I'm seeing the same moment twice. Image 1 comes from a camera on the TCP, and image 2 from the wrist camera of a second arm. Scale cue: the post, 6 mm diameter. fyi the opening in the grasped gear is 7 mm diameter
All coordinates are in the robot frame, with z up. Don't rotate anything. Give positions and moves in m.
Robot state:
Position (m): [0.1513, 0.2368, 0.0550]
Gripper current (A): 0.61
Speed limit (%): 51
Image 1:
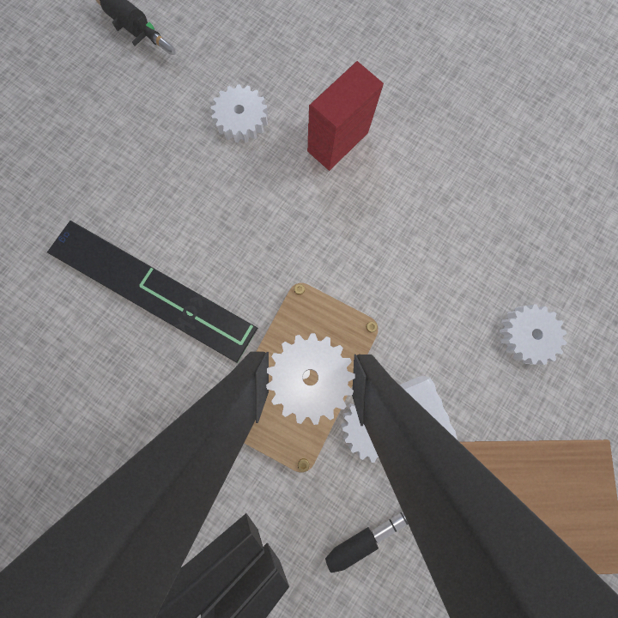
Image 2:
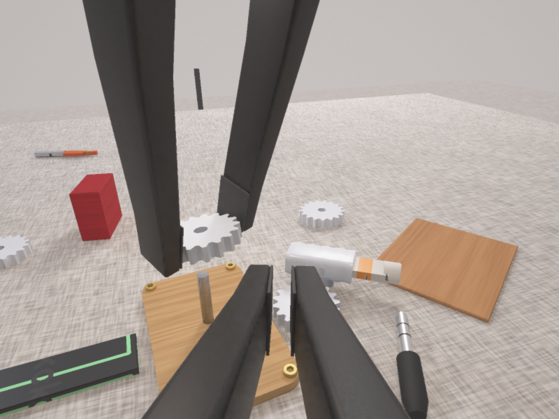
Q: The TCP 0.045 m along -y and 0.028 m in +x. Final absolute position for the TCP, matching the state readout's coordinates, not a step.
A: [0.1793, 0.1918, 0.0550]
